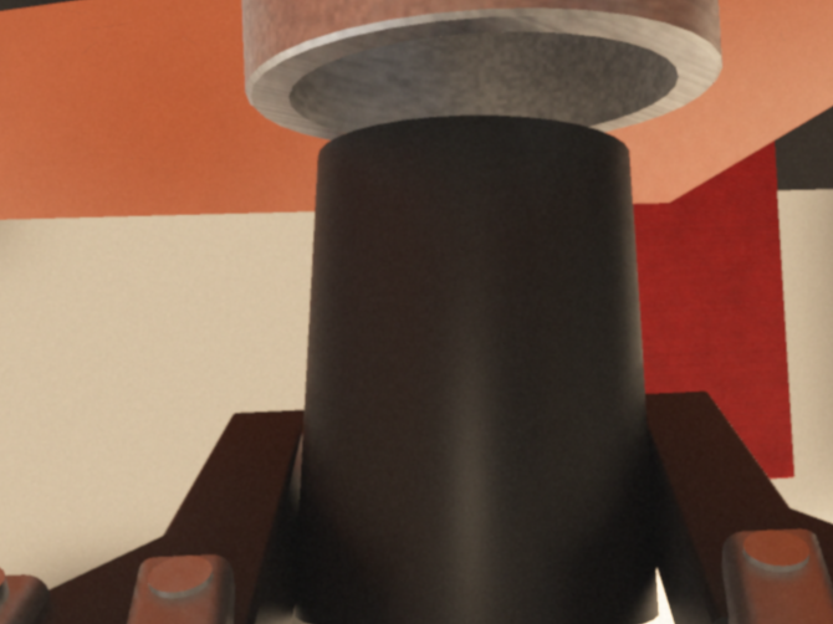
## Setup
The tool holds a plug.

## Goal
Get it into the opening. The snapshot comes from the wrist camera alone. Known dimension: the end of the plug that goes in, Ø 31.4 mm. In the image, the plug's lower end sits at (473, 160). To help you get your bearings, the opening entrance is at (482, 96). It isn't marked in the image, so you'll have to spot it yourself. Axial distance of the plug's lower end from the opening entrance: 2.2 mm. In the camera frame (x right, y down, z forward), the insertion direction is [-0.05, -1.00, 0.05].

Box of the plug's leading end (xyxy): [318, 115, 629, 195]
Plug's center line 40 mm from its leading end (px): (475, 586)
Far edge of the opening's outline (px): (483, 140)
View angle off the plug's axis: 75 deg
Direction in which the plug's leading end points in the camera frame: [0.00, -1.00, 0.09]
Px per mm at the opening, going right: 12.1
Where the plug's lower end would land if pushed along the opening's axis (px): (472, 137)
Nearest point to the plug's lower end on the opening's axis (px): (483, 122)
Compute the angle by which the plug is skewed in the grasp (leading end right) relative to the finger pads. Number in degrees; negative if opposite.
2
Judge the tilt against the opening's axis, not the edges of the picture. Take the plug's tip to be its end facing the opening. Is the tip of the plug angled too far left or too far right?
Too far right
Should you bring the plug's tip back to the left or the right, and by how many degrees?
The left, 2°
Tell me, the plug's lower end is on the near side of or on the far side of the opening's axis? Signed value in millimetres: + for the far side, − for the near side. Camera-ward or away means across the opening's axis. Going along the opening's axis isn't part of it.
14.2
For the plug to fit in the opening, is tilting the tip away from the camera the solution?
No
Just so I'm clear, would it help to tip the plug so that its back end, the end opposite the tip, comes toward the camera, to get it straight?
No
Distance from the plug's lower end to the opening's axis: 14.2 mm
